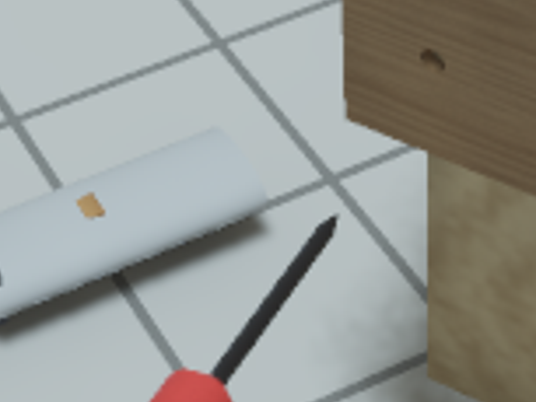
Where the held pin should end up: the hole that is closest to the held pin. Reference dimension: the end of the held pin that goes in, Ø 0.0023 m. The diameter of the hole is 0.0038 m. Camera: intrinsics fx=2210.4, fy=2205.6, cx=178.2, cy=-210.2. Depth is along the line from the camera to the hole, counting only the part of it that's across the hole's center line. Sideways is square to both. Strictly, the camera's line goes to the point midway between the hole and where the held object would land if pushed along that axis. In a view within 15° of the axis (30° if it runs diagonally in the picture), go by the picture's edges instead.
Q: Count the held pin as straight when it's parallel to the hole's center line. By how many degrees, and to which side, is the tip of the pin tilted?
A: 3° to the left

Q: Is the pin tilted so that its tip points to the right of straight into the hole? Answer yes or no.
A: no

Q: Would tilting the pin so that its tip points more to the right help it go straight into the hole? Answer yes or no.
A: yes

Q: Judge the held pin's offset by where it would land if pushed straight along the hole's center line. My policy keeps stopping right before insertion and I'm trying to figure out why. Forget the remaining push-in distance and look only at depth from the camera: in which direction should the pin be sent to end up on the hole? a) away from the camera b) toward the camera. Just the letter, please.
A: b

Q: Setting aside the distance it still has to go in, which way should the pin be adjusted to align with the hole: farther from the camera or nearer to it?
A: Nearer

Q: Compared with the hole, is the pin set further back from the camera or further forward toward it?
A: Further back

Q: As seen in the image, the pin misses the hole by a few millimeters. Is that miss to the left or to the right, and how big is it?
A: To the right, 3.6 mm

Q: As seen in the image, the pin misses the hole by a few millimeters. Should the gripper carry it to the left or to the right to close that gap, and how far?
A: To the left, 3.6 mm

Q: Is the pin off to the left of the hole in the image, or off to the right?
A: It's off to the right.

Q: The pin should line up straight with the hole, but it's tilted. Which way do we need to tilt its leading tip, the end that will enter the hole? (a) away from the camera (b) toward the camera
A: b
